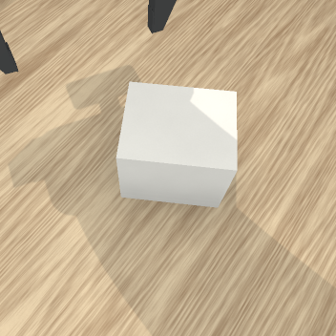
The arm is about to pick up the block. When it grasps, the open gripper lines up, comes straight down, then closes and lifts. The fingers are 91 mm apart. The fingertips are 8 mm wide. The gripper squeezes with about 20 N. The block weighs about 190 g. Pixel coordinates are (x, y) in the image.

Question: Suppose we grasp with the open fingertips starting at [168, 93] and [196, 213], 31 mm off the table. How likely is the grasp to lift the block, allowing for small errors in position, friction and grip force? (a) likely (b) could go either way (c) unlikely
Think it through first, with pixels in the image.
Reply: Way in: clear.
The fingers overlap it by 25 mm from their tips.
Width at the pads: 59 mm
Once gripped, the pads press on it about 15° from head-on.
Weight: about 190 g
Center of mass: [175, 147], 3 mm horizontally from the middle of where it's gripped
The pads can hold that.
Answer: a
